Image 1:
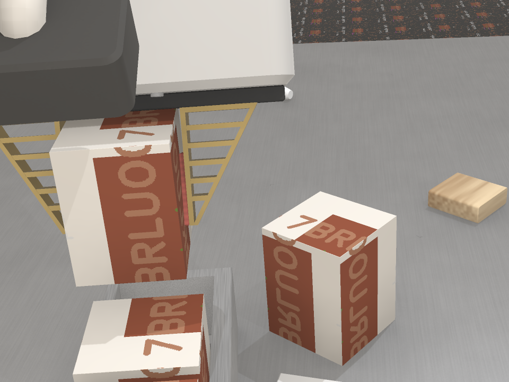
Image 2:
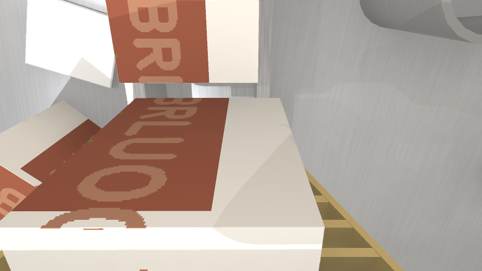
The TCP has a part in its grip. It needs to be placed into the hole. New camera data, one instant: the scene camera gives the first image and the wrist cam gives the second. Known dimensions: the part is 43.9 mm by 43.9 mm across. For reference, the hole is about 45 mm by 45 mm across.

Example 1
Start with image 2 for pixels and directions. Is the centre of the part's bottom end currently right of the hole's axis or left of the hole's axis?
Right
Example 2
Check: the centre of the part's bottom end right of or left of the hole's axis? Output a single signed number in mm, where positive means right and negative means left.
5.3
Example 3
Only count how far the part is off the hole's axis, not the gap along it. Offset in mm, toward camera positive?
5.0 mm
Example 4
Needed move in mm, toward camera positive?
-5.0 mm
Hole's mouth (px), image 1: [162, 307]
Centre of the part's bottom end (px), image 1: [137, 254]
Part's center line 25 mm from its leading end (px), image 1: [129, 201]
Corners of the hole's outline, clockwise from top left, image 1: [118, 282], [214, 275], [211, 335], [103, 342]
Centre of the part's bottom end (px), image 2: [211, 161]
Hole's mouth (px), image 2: [203, 135]
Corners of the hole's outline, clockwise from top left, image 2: [143, 83], [256, 83], [255, 180], [156, 180]
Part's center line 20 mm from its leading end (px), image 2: [203, 196]
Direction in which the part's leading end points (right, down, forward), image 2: [0.00, -0.41, 0.91]
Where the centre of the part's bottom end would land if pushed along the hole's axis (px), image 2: [218, 127]
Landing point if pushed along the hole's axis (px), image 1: [146, 312]
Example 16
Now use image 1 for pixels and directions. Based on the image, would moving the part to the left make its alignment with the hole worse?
Yes
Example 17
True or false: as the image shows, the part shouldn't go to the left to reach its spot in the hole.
True
